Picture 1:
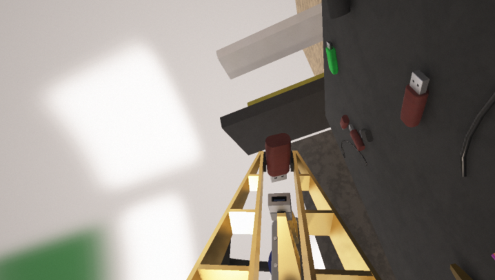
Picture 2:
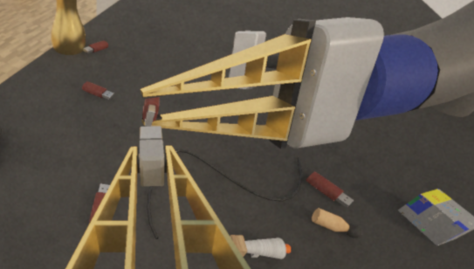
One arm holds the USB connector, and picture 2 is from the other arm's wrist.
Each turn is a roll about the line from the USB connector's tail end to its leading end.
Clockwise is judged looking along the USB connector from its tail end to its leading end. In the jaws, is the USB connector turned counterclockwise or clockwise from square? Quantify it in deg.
counterclockwise, 15°

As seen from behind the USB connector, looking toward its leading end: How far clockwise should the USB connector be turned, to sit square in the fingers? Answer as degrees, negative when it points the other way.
15

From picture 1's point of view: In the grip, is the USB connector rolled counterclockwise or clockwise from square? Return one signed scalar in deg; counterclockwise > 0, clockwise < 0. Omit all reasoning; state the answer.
15
